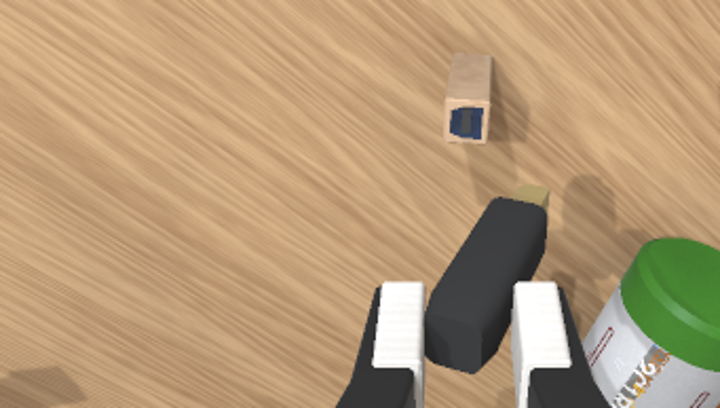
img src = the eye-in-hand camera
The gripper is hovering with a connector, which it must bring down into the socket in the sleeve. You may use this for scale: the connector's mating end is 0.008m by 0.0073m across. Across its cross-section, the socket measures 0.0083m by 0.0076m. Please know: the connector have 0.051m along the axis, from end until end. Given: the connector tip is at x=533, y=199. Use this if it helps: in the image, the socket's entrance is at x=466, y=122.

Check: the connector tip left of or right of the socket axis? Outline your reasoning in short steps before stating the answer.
Tip at x=533, y=199, socket at x=466, y=122
Gap along the axis ≈ 16.1 mm
Pushed straight in, it lands at x=531, y=163
Its miss has a component of 66.1 px right
Scale that way ≈ 4.17 px/mm
Offset = 66.1 / 4.17 = 15.9 mm
Answer: right
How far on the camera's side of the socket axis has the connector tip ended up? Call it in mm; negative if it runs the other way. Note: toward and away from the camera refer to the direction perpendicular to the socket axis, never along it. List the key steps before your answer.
Tip at x=533, y=199, socket at x=466, y=122
Gap along the axis ≈ 16.1 mm
Pushed straight in, it lands at x=531, y=163
Its miss has a component of 39.6 px away from the camera
Scale that way ≈ 3.69 px/mm
Offset = 39.6 / 3.69 = 10.7 mm
Answer: -10.7
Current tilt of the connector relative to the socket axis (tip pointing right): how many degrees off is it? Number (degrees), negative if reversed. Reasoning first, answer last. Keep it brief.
Tip at x=533, y=199
50 mm back along its center line: x=453, y=342
If it were straight, that would be at x=541, y=361
The difference has a component of 88.5 px left
At about 5.83 px/mm, that's 88.5 / 5.83 = 15.2 mm
Its back end leans asin(15.2 / 50) = 18° that way, so its tip points right
Answer: +18
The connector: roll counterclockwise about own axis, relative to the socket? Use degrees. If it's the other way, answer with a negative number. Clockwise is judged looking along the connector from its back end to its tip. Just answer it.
+3
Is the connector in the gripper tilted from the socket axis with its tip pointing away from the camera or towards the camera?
away
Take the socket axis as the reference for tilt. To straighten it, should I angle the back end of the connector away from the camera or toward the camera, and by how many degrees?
Away from the camera, 2 degrees
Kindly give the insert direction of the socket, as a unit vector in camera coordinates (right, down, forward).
[0.06, -0.61, 0.79]
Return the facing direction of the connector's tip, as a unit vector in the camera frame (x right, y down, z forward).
[0.36, -0.55, 0.75]
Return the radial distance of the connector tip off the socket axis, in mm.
19.1 mm
